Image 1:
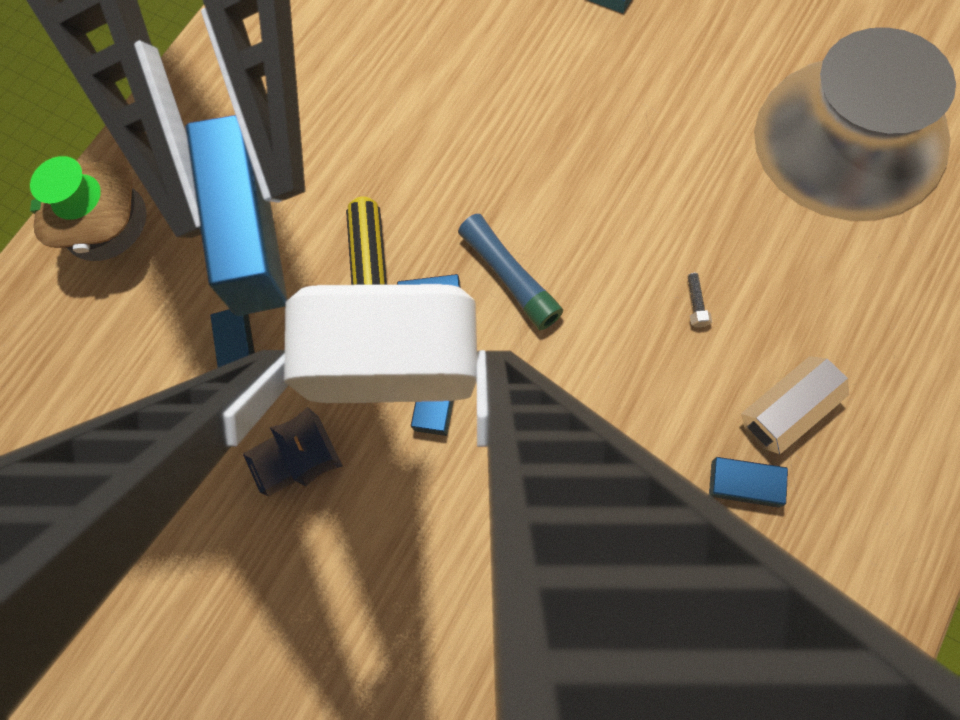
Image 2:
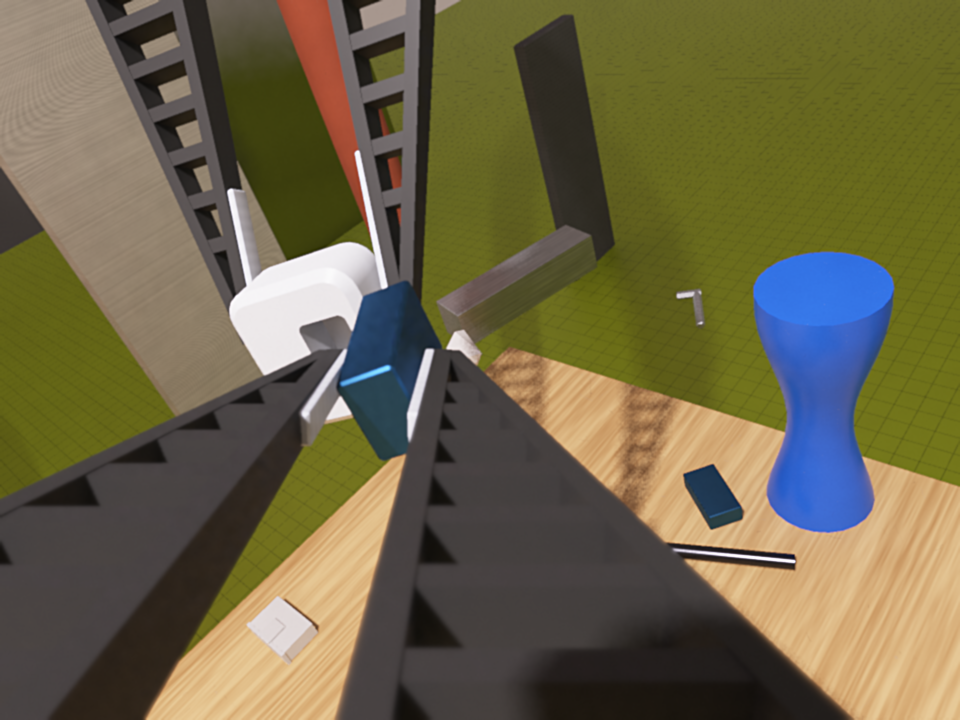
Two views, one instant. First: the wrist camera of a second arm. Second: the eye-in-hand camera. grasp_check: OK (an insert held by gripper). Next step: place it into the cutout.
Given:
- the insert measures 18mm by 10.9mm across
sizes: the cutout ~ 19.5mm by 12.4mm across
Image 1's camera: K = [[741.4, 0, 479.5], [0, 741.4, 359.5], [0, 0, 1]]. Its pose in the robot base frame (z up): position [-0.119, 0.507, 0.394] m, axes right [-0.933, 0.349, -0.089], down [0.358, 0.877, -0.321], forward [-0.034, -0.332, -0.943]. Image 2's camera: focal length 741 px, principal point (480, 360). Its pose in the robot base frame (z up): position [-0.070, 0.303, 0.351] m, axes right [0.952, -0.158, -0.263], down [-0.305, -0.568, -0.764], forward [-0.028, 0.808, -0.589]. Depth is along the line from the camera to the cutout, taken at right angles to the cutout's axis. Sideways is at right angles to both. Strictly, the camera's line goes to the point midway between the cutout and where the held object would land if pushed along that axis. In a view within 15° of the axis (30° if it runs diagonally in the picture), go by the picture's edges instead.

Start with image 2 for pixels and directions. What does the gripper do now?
Swing the insert's rear end 10.1 deg to the left and 6.7 deg away from the viewer, pivoting on its leading end. Shift the insert 7.3 mm to the left and 18.4 mm away from the viewer. Then guide it straight in.
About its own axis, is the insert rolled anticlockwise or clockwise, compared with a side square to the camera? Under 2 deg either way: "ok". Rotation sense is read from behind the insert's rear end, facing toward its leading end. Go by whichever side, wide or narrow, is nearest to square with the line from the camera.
anticlockwise
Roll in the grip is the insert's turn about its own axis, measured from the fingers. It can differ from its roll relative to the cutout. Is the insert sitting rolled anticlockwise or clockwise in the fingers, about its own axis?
anticlockwise
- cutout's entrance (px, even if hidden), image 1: (356, 310)
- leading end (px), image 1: (251, 296)
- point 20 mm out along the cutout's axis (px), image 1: (356, 214)
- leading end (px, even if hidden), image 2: (403, 322)
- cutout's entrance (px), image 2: (339, 357)
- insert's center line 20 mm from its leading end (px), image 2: (393, 375)
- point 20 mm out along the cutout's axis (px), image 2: (302, 408)
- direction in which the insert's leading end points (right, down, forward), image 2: [0.00, -0.53, 0.85]
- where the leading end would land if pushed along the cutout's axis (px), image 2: (405, 318)
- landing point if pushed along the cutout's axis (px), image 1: (250, 305)
